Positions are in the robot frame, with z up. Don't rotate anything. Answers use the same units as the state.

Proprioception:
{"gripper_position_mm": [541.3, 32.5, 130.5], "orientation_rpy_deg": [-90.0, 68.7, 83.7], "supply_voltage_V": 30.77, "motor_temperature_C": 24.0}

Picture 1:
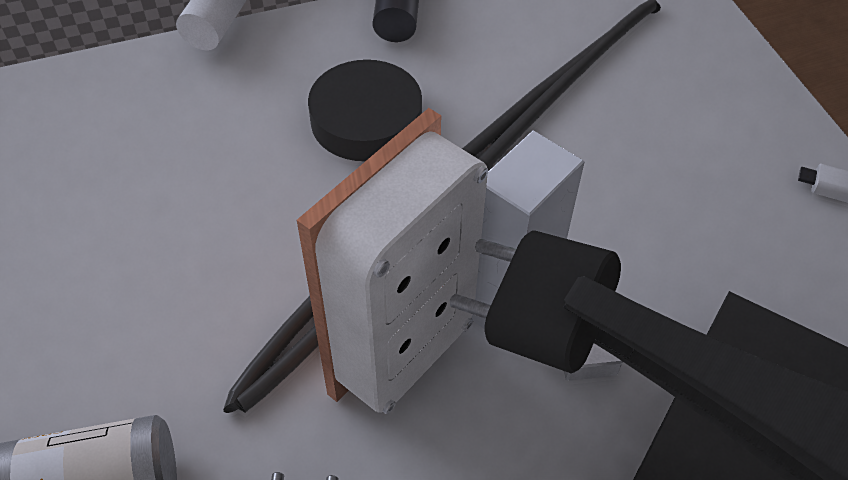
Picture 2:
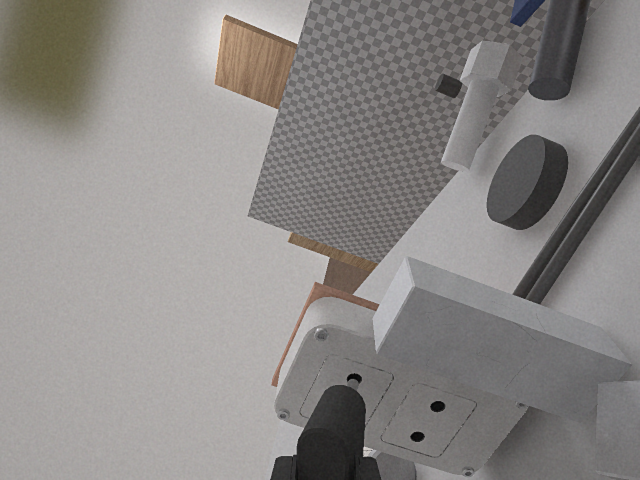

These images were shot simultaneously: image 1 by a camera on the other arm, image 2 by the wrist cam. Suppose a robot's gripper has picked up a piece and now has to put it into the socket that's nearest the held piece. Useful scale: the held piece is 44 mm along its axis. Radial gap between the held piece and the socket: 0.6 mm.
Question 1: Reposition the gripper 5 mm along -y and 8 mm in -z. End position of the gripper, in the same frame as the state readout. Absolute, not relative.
[541.3, 27.5, 122.5]
